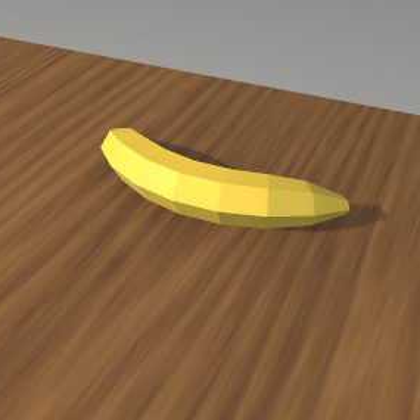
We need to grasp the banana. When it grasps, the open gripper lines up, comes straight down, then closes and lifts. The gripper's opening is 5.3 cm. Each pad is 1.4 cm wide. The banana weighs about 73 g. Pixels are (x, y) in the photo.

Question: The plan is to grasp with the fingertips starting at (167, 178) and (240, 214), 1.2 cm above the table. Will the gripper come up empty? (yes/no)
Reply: yes
